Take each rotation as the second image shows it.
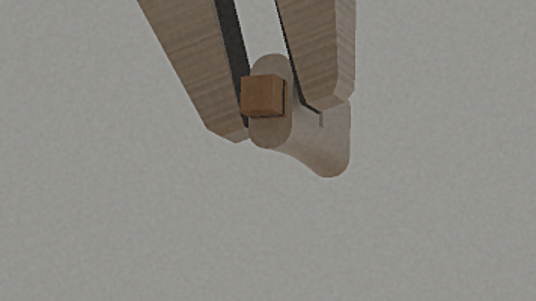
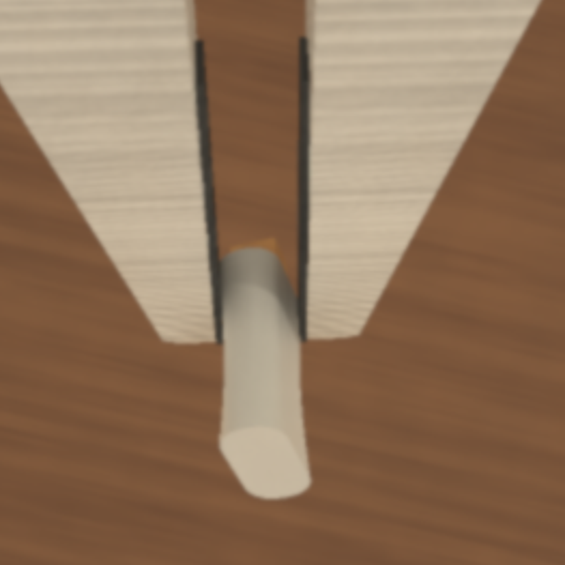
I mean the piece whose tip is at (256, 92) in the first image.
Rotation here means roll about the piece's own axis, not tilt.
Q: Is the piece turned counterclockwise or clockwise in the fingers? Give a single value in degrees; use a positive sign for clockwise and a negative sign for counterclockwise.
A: -16

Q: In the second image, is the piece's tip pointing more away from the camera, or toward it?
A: Away
